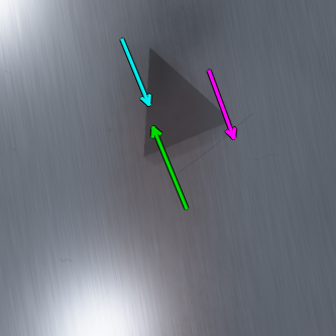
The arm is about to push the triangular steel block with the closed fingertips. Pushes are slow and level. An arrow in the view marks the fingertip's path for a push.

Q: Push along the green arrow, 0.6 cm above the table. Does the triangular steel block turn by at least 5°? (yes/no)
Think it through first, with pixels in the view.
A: The push goes from (186, 208) to (153, 127).
In the view, it goes mostly up.
The center of mass is at (174, 108).
The push's line passes left of the center of mass.
Pushing up, left of the center of mass, turns it clockwise.
Answer: yes
